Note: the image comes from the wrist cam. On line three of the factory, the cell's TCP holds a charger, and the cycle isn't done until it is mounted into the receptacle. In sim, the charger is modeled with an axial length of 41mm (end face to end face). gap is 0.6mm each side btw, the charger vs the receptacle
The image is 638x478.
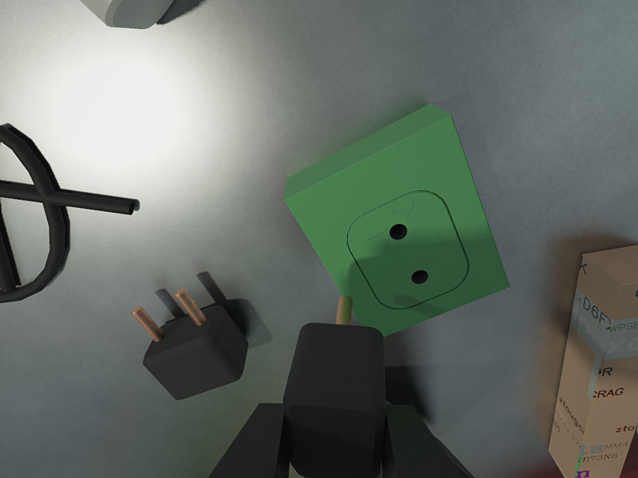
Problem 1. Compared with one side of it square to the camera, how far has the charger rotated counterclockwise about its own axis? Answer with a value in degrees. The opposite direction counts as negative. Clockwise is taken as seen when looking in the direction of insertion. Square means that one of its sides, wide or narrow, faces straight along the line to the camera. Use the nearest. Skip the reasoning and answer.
4

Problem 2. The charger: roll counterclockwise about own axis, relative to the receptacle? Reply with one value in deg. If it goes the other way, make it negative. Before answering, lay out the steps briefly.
Across its tip, its midline runs from (339, 323) to (352, 324)
Matched to the receptacle, that would run from (339, 325) to (351, 321)
So it's rolled about 26° clockwise
So: -26

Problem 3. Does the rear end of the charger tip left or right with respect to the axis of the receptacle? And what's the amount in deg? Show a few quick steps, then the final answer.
Tip at (345, 323)
30 mm back along its center line: (337, 406)
If it were straight, that would be at (356, 404)
The difference has a component of 19.5 px left
At about 4.0 px/mm, that's 19.5 / 4.0 = 4.9 mm
Its rear end leans asin(4.9 / 30) = 9° that way, so its tip points right
So: left, 9 degrees

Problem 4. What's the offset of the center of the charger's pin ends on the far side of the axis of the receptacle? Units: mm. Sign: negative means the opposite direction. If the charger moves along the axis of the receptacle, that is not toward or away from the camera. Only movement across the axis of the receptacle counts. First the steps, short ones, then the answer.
Tip at (345, 323), receptacle at (409, 255)
Gap along the axis ≈ 10.6 mm
Pushed straight in, it lands at (342, 303)
Its miss has a component of 29.1 px to the far side
Scale that way ≈ 2.49 px/mm
Offset = 29.1 / 2.49 = 11.7 mm
So: 11.7
